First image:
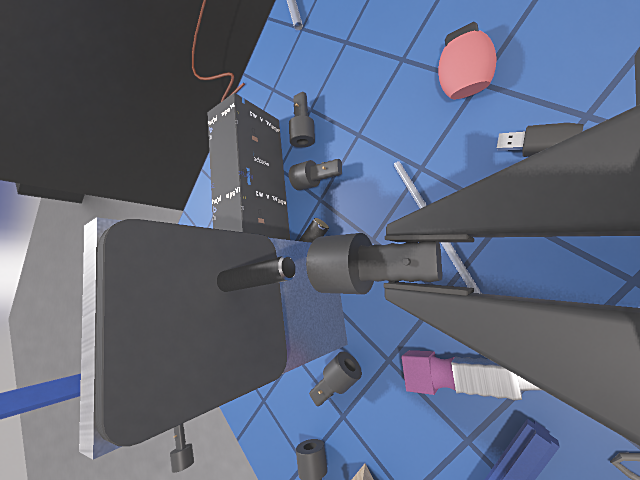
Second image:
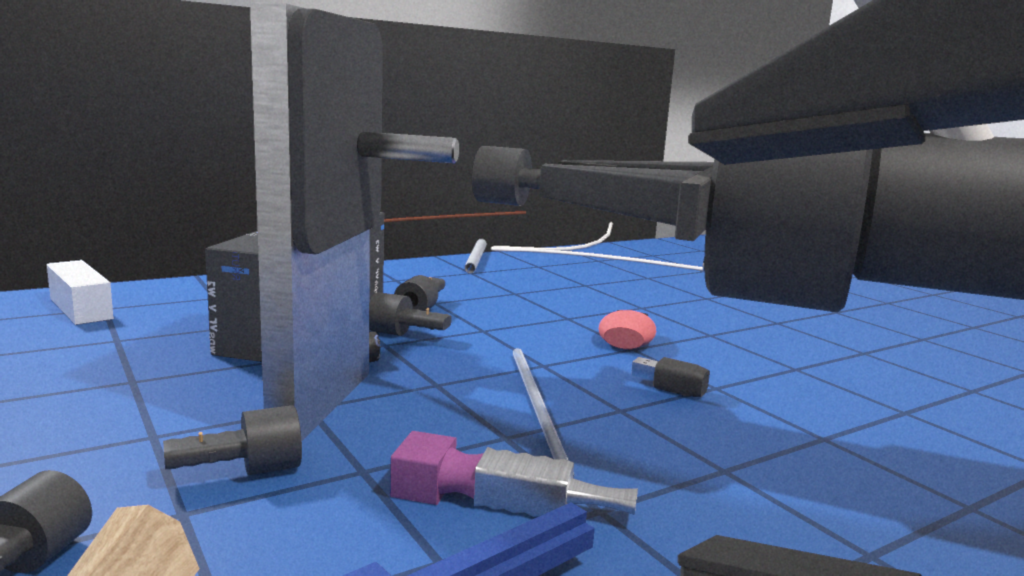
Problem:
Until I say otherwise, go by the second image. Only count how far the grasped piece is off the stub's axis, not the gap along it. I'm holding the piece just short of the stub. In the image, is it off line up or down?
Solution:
down

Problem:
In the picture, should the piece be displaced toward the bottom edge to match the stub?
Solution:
No

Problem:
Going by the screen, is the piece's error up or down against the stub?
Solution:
The error is down on the screen.

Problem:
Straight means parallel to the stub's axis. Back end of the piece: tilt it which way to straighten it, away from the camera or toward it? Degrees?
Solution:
Away from the camera, 8°
